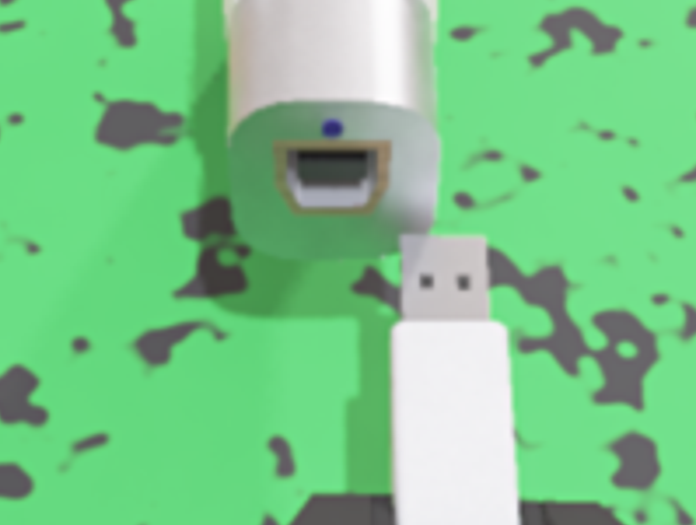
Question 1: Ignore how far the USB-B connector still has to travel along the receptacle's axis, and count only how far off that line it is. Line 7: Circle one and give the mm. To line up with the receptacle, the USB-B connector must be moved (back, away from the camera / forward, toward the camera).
Forward, toward the camera, 10.4 mm
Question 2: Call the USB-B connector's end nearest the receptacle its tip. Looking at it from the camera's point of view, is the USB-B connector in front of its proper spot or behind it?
behind
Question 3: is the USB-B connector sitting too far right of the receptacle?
yes
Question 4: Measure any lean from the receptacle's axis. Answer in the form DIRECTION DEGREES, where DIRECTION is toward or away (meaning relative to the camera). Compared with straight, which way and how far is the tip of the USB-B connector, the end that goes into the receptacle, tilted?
toward 2
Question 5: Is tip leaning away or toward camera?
toward
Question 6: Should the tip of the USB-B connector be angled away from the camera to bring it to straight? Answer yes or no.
yes
